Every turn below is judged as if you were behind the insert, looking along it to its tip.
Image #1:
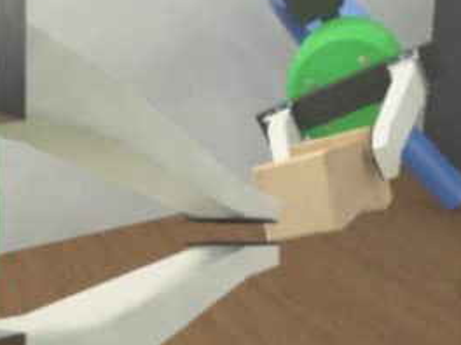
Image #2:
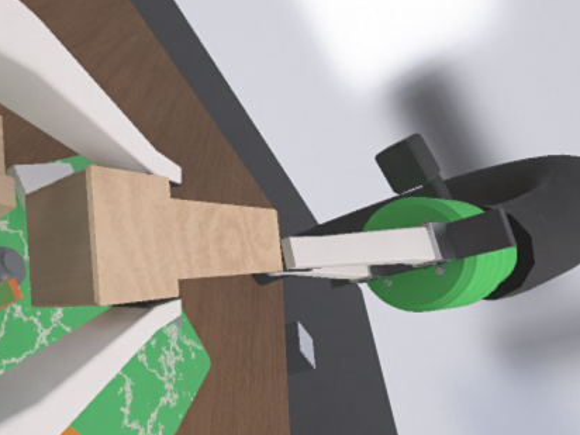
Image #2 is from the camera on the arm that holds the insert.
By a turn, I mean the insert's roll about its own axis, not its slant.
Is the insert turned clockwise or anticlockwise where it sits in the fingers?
Anticlockwise
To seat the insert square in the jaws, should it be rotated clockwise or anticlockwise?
Clockwise
